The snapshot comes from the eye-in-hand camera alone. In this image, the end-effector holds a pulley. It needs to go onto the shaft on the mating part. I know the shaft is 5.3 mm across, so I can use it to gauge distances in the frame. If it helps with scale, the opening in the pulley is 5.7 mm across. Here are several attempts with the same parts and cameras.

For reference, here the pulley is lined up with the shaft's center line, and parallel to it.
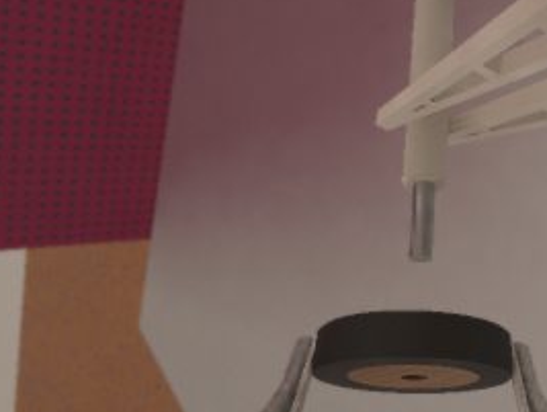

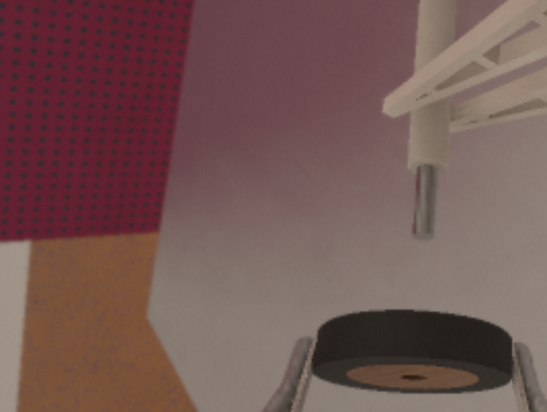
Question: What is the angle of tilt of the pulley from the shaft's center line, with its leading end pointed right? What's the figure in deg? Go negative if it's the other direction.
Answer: 0.9
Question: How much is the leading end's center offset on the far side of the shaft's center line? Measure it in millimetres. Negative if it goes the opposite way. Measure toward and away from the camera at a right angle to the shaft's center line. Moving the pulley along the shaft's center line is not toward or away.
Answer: -9
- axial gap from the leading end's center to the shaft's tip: 26 mm

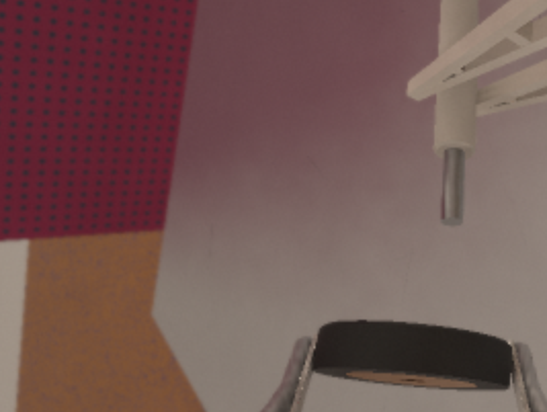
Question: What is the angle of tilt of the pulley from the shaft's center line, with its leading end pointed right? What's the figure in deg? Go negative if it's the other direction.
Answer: 4.3
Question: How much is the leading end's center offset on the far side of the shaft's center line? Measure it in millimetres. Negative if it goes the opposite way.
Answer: -1
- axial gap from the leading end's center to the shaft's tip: 28 mm

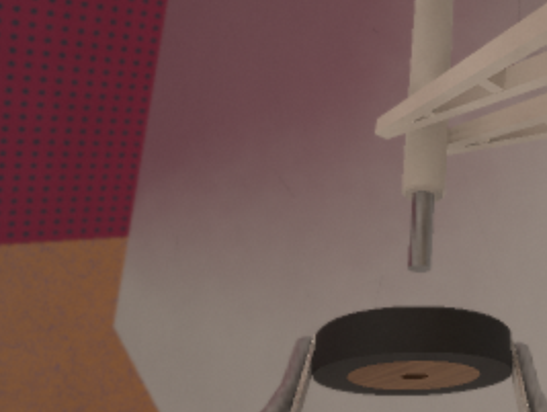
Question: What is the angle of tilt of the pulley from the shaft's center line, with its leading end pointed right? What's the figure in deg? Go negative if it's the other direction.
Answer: -2.2
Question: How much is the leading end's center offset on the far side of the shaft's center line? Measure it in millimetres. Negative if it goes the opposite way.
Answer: -2
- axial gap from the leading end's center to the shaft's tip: 16 mm

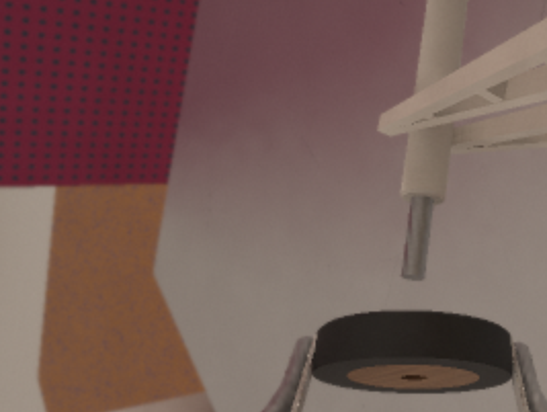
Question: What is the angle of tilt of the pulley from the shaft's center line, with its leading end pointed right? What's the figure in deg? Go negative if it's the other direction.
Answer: -3.6
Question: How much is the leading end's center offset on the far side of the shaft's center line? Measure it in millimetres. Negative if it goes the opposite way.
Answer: 1
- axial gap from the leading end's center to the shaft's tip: 12 mm

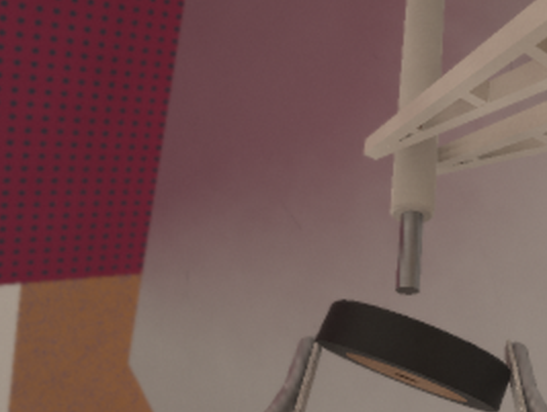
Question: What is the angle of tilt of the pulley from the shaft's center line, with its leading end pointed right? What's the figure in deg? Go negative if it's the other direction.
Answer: 19.6
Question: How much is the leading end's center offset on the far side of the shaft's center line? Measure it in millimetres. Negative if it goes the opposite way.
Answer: 1
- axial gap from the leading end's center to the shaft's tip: 10 mm

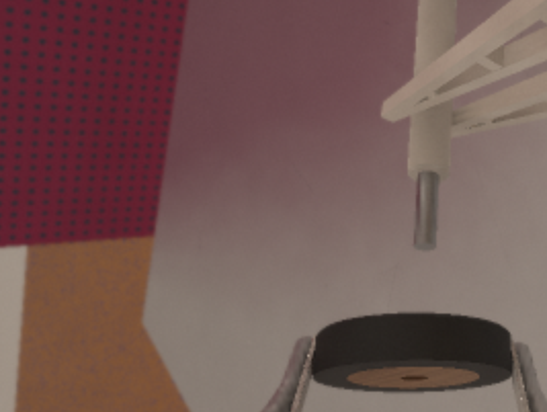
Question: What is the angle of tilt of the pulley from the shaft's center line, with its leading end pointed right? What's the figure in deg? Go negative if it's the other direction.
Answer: -1.7
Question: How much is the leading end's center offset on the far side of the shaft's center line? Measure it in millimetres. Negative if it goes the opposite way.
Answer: -2
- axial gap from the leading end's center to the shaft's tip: 21 mm

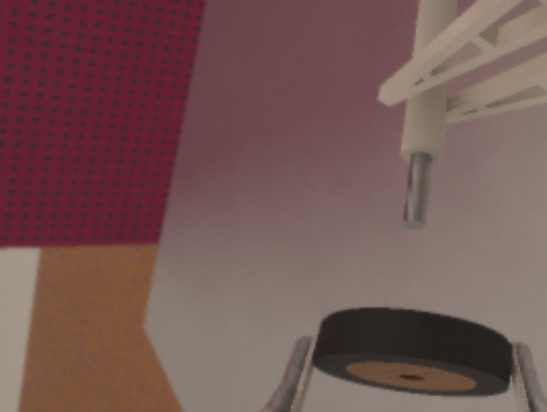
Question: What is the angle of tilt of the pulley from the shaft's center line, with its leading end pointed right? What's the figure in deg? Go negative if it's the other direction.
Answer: 3.7
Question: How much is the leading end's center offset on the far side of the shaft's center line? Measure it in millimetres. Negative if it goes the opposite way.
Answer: -1
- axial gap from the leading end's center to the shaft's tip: 26 mm
